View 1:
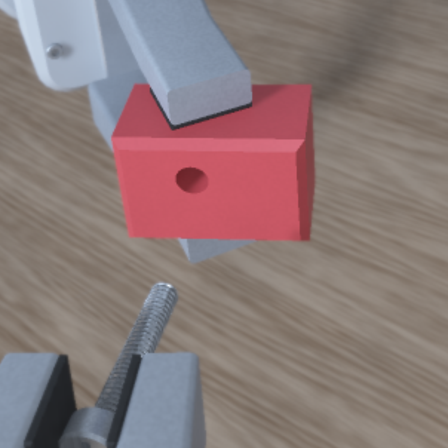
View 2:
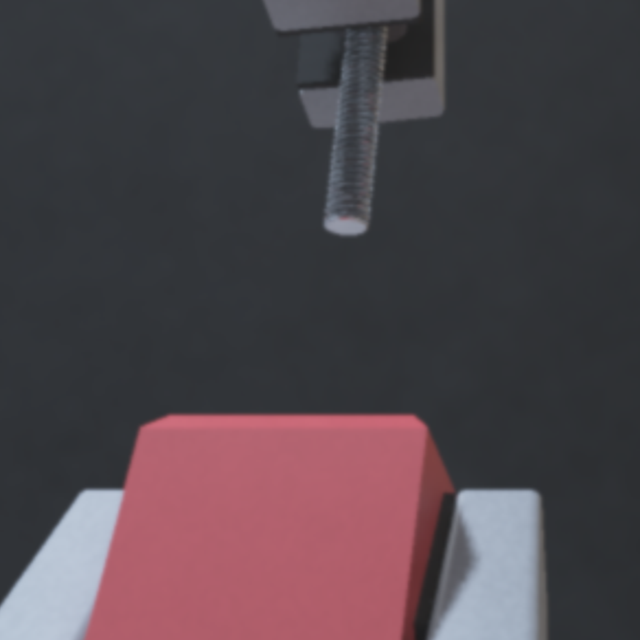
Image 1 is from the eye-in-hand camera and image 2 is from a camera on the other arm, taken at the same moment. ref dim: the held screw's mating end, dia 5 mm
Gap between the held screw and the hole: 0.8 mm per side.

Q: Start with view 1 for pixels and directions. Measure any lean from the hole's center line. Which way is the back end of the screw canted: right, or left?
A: It's canted left.
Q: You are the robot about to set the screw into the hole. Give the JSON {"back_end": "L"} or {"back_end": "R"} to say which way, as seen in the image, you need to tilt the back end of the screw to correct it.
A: {"back_end": "R"}
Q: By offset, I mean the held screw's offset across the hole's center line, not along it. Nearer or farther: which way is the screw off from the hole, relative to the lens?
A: Farther
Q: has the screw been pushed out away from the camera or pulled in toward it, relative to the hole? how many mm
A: pushed out away from the camera, 1.5 mm
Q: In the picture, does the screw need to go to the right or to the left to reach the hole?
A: It needs to go to the left.
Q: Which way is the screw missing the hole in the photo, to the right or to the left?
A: It's missing it to the right.
